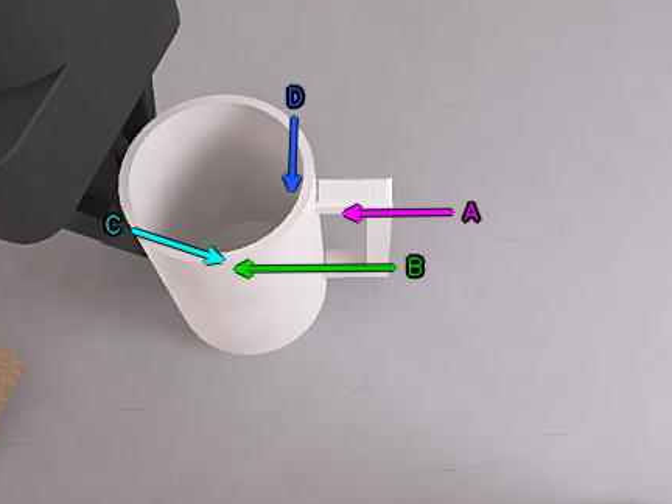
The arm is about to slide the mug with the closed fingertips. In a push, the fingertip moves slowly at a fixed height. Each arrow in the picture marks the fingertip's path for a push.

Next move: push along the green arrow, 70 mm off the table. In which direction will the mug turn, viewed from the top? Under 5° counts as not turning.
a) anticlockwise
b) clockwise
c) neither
b
